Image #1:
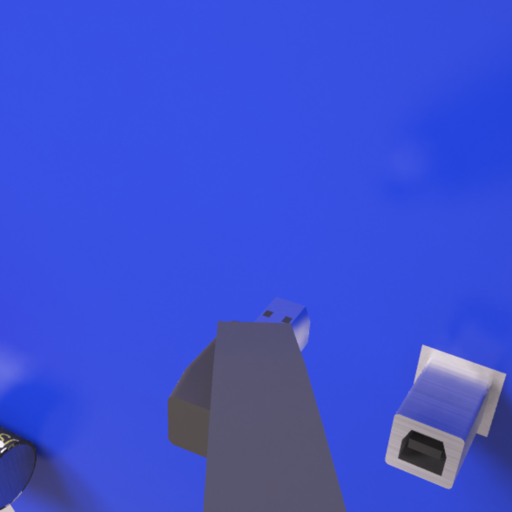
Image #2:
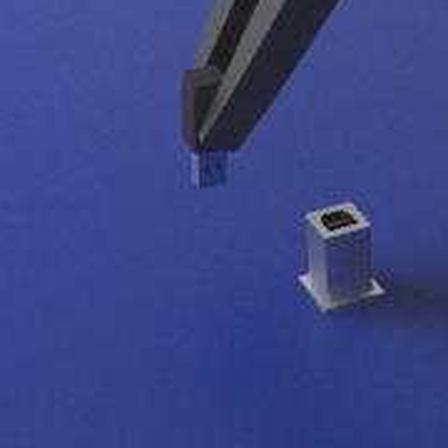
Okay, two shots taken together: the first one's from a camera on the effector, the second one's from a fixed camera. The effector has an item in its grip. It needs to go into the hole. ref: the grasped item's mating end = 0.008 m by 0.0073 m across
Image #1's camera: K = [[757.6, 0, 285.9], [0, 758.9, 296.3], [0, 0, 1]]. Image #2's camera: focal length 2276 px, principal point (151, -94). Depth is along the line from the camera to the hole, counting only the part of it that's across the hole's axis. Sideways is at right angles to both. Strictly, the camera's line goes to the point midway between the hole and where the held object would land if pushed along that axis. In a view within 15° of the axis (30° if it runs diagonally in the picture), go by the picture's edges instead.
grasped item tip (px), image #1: (289, 318)
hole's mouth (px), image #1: (423, 451)
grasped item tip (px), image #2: (208, 180)
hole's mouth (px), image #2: (337, 219)
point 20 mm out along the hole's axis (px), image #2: (334, 156)
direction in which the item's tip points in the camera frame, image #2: [0.03, 0.90, 0.43]
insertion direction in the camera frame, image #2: [0.08, 0.90, 0.43]
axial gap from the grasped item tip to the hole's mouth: 7.1 mm
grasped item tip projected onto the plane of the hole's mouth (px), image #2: (210, 202)
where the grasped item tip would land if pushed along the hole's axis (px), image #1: (307, 299)
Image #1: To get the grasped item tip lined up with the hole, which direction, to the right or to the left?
right
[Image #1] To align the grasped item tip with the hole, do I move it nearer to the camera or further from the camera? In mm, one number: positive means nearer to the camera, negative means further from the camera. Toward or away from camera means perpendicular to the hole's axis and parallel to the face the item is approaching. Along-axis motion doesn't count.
-13.5
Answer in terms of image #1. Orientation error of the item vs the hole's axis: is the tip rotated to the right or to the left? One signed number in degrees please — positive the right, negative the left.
-3
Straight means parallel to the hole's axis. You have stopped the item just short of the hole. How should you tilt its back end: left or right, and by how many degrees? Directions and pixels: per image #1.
Left, 3°
